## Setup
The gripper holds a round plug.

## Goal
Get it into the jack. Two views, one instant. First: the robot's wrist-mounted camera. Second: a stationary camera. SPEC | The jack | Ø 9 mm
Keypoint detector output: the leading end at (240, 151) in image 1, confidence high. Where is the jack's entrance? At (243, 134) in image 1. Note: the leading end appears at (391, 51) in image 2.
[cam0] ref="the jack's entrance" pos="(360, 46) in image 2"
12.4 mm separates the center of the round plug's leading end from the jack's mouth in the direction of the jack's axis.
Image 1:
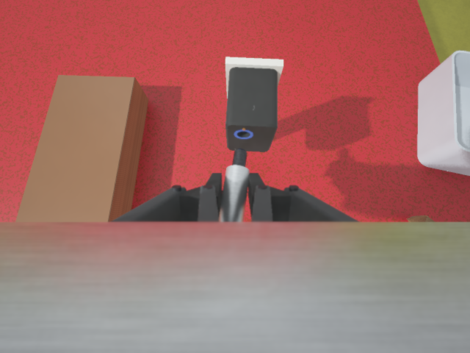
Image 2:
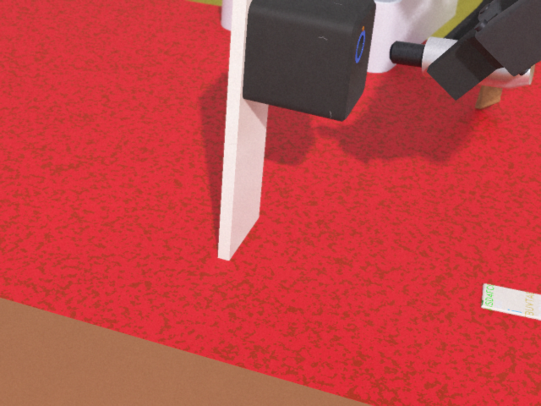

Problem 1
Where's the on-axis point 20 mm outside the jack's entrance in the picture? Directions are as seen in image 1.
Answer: (242, 162)
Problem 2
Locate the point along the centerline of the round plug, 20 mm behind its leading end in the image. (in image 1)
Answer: (236, 179)
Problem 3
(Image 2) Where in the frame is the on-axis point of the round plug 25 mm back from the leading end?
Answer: (456, 60)
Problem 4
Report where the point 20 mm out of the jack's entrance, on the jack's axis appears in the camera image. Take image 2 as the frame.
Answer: (411, 57)
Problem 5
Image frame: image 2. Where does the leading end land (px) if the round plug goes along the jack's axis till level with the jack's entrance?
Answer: (359, 45)
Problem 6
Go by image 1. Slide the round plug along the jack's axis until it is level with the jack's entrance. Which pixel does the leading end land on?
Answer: (241, 133)
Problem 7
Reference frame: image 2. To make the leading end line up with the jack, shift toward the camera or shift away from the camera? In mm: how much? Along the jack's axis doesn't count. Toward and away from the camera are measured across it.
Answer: 1.6 mm away
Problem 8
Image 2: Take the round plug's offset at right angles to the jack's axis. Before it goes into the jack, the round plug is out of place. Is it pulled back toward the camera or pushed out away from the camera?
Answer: Pulled back
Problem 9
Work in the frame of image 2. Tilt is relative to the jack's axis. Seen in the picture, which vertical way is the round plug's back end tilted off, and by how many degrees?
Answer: Up, 4°
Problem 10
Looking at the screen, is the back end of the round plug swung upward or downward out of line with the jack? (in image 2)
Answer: upward
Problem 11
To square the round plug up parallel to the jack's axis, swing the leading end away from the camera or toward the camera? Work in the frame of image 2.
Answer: Toward
